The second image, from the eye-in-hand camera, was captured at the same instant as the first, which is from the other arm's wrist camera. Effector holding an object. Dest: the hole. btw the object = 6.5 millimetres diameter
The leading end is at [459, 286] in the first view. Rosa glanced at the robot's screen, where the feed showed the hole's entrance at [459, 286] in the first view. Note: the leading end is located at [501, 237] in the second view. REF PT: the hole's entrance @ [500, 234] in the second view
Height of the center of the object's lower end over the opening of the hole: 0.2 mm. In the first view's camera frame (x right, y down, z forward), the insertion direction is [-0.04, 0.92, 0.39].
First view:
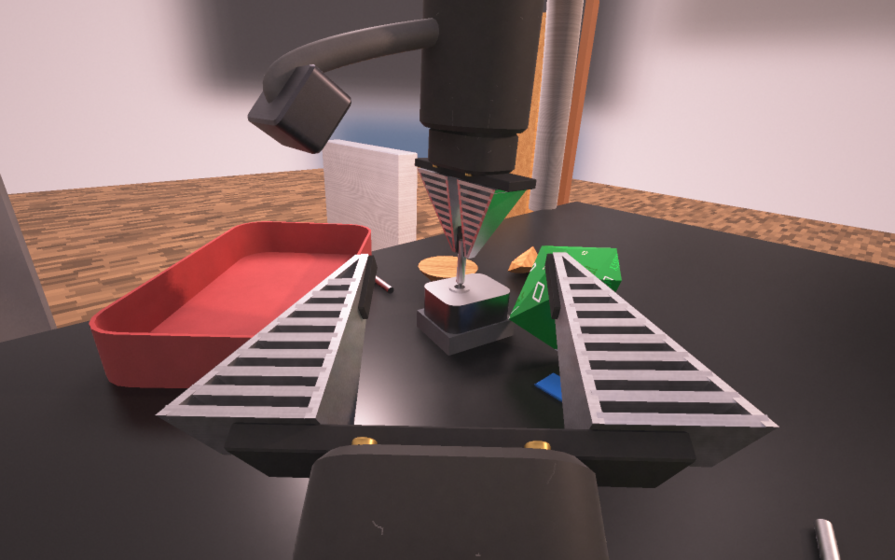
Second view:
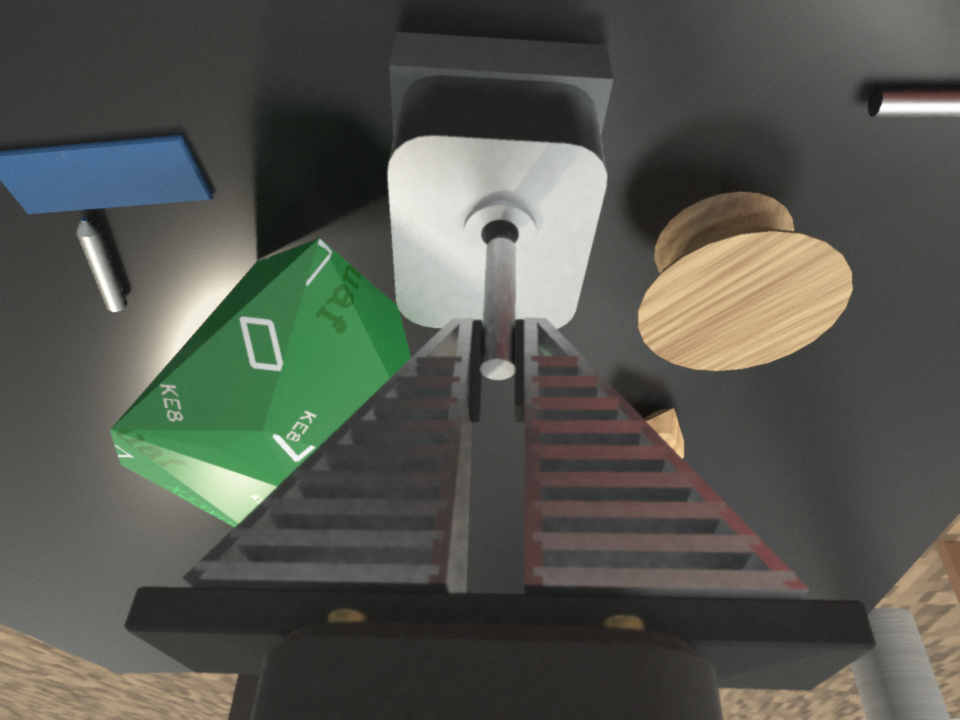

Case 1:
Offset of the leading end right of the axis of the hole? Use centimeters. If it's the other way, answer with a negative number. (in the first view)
0.02

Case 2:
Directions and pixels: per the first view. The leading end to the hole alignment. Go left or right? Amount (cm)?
left, 0.02 cm

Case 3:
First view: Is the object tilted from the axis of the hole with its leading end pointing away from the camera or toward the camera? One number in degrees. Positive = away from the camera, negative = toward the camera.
0

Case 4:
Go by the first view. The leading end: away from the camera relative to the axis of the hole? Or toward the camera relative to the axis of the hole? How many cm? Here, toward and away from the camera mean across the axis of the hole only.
away, 0.06 cm

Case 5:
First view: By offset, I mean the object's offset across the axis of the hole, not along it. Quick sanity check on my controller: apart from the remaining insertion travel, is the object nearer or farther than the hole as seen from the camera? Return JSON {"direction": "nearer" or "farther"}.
{"direction": "farther"}

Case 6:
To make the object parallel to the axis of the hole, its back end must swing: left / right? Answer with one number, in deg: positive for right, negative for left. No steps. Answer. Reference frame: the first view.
-1
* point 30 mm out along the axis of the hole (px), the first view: [461, 248]
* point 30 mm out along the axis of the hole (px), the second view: [499, 339]
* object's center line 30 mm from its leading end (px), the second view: [498, 343]
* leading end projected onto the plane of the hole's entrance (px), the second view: [501, 236]
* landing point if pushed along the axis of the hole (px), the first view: [459, 286]
